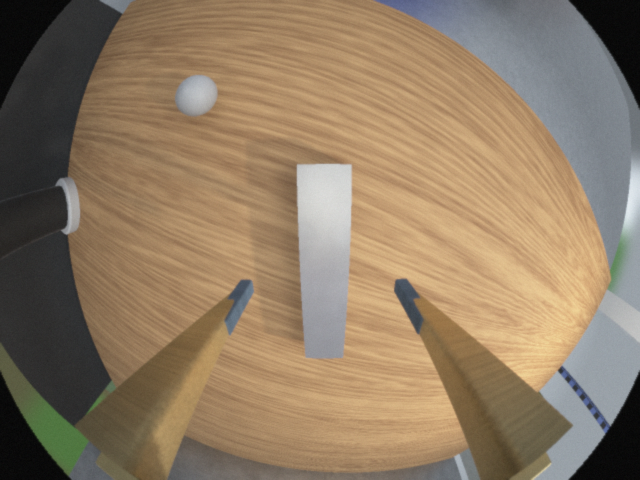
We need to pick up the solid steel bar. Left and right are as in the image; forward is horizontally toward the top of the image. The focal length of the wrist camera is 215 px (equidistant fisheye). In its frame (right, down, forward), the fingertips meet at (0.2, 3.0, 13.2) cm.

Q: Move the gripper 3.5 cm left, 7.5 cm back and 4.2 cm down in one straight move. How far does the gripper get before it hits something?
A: About 7.0 cm

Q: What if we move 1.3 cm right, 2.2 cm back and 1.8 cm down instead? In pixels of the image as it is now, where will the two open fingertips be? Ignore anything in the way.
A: (280, 300) and (398, 298)

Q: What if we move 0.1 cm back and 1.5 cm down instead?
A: (259, 277) and (388, 276)

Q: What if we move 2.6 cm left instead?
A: (218, 283) and (354, 286)

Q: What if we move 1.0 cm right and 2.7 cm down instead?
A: (277, 269) and (396, 267)

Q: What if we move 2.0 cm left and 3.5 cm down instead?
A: (243, 264) and (356, 264)

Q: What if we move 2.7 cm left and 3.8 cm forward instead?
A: (207, 229) and (356, 227)

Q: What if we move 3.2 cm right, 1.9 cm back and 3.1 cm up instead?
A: (299, 343) and (449, 331)
